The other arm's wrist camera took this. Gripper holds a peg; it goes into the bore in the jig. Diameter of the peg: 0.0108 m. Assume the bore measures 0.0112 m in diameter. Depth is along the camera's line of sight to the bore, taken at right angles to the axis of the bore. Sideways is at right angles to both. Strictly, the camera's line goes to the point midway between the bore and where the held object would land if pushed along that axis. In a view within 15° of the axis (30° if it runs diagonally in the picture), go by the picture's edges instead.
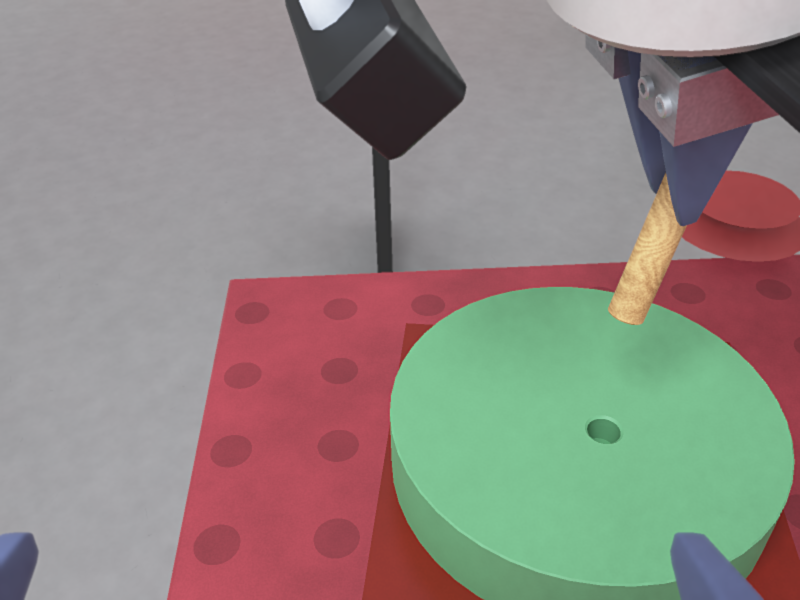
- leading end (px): [624, 316]
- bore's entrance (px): [604, 429]
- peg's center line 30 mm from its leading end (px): [665, 224]
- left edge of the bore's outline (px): [587, 425]
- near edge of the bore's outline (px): [601, 441]
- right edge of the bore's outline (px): [620, 433]
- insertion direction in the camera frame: [0.02, 0.77, 0.63]
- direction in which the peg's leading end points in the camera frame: [-0.26, 0.87, 0.42]

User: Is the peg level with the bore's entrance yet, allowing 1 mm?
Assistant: no
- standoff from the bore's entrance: 51.6 mm
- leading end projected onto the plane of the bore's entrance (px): [599, 433]
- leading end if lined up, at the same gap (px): [629, 313]
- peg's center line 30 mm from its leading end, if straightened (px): [643, 232]

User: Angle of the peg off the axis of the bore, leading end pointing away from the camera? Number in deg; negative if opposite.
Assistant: -18

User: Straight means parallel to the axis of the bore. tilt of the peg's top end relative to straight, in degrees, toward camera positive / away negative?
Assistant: -18°

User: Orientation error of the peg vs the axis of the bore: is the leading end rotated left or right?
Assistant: left

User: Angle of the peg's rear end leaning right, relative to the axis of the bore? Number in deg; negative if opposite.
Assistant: 10

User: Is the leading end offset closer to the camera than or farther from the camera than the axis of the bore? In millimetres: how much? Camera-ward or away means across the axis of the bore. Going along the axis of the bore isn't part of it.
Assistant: closer, 2.1 mm

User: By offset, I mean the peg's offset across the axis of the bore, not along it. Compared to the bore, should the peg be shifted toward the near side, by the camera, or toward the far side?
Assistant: Toward the far side, 2.1 mm.
